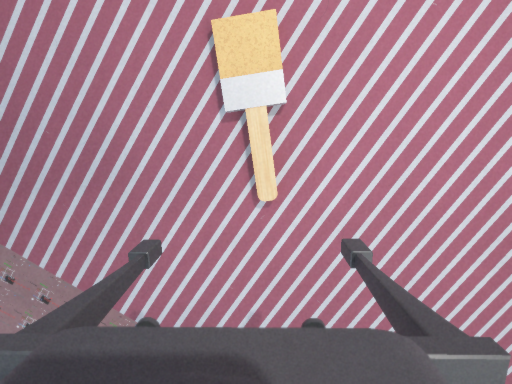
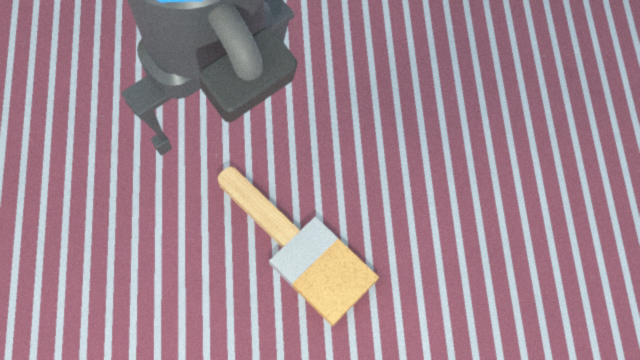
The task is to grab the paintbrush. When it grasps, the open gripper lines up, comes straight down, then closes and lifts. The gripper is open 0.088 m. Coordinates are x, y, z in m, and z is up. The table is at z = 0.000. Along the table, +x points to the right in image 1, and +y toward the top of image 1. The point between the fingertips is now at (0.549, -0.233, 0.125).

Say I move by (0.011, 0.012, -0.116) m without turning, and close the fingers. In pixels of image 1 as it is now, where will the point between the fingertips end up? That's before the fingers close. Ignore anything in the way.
(269, 181)

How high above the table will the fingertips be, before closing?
0.009 m

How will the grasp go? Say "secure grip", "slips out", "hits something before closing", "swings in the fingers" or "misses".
secure grip

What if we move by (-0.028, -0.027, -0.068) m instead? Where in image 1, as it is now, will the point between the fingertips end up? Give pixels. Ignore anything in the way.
(218, 242)

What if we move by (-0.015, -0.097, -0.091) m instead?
(240, 305)

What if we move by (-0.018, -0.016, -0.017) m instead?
(220, 260)

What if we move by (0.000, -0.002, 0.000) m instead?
(250, 250)

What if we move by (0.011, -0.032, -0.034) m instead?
(271, 272)

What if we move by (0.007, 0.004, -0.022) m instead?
(263, 224)

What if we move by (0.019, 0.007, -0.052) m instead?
(282, 206)

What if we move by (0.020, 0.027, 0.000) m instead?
(292, 192)
